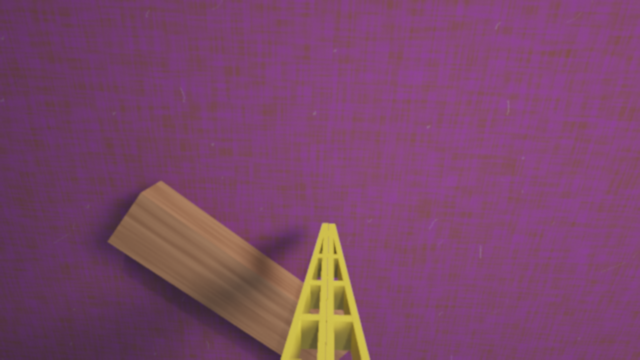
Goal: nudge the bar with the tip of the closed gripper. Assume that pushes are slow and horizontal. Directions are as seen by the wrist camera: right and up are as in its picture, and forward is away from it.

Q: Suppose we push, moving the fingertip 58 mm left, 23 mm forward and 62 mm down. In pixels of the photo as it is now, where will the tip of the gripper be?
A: [239, 319]

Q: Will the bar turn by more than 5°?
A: Yes
